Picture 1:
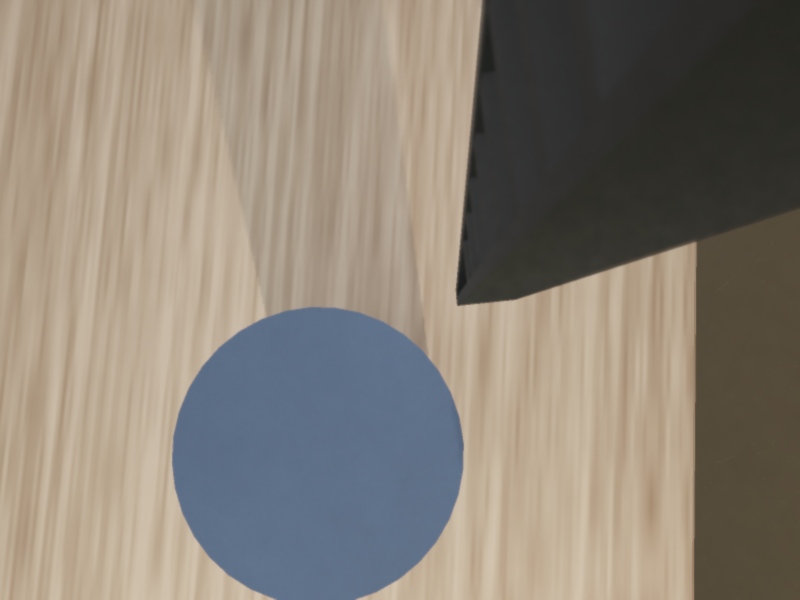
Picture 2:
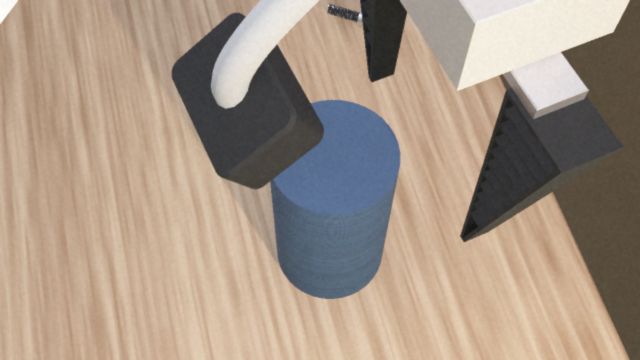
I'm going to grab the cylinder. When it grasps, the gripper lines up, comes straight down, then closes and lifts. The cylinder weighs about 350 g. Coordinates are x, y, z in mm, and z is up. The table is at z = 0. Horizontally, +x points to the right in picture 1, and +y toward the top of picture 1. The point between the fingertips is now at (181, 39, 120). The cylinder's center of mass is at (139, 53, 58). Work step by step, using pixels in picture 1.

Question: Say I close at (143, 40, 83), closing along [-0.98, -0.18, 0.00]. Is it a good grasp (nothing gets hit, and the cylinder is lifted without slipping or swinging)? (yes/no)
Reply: Open fingertips: (190, 505) and (514, 445)
Their height above the table: 83 mm
Way in: clear.
The fingers overlap it by 33 mm from their tips.
Width at the pads: 64 mm
Once gripped, the pads press on it about 10° from head-on.
Weight: about 350 g
Center of mass: (346, 415), 14 mm horizontally from the middle of where it's gripped
The pads can hold that.
Answer: yes
